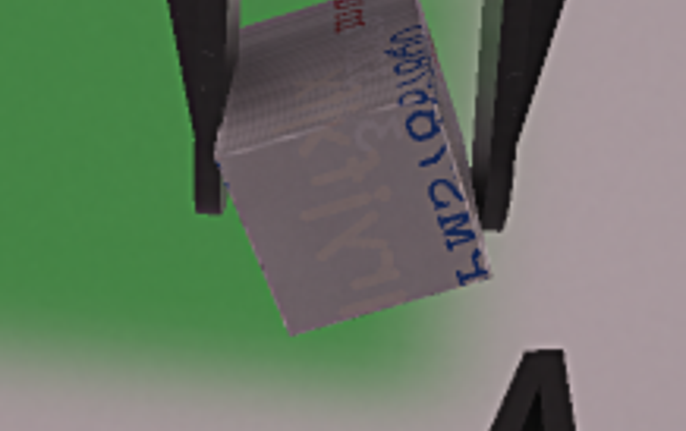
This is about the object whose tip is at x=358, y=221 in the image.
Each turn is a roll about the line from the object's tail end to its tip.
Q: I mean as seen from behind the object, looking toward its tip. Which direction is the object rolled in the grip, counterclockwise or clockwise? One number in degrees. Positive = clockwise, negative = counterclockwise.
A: +22
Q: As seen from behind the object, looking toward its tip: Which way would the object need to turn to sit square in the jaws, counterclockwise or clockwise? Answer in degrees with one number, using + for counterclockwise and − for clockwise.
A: +22
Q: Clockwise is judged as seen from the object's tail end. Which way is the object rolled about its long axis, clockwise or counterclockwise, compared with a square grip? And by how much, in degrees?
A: 22° clockwise
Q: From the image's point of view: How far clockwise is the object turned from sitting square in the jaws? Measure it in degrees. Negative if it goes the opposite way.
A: -22
